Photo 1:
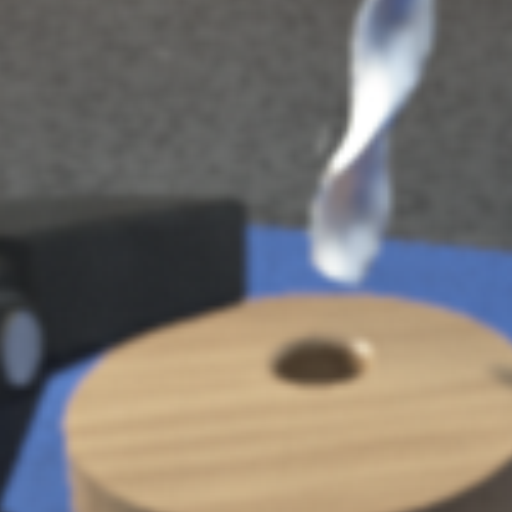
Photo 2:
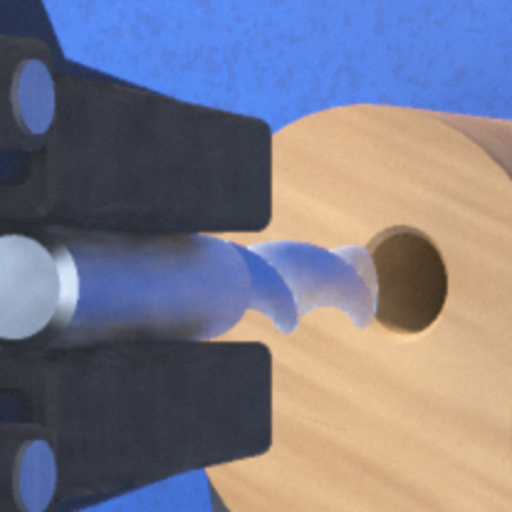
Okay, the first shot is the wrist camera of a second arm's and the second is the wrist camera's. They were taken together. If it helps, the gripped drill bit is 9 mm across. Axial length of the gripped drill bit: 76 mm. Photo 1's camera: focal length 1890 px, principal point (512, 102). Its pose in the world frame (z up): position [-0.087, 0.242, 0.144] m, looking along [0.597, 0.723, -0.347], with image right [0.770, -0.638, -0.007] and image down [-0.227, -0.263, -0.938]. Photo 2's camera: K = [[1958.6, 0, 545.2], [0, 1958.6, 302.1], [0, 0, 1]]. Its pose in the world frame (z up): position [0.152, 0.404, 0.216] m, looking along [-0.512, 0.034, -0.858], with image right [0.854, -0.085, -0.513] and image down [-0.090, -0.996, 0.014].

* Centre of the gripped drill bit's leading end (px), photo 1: (336, 270)
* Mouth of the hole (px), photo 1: (320, 360)
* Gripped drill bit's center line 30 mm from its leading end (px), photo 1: (394, 31)
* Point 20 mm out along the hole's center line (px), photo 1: (313, 209)
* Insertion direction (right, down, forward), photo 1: [0.01, 0.94, 0.35]
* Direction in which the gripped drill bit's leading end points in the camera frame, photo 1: [-0.24, 0.96, 0.16]
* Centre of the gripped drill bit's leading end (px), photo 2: (360, 286)
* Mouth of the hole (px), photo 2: (401, 284)
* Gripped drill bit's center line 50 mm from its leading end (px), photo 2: (166, 287)
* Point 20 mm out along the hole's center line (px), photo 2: (290, 285)
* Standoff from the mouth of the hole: 11 mm
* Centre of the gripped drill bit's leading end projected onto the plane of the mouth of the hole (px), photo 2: (420, 286)
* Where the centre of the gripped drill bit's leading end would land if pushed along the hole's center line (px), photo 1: (340, 355)

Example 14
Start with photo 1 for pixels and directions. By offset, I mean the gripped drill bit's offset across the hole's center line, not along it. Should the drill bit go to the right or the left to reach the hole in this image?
The left

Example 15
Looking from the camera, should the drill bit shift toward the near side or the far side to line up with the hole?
Near side

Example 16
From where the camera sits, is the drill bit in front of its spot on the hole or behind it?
behind

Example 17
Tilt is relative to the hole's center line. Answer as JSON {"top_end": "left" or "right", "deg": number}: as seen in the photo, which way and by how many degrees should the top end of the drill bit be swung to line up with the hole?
{"top_end": "left", "deg": 15.5}

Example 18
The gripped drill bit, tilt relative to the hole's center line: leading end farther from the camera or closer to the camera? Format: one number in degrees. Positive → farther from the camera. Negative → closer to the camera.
-8.9

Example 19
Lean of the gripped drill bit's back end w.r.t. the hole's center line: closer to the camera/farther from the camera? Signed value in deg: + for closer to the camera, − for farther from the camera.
-8.9

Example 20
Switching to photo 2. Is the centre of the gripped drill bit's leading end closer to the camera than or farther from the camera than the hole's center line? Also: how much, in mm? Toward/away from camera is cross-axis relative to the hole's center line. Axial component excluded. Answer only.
Closer, 3 mm

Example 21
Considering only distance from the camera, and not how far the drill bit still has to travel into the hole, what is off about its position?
It is too close to the camera

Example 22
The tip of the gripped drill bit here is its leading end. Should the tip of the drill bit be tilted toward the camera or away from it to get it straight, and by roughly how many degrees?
Toward the camera, 17.8°

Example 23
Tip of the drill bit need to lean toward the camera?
Yes
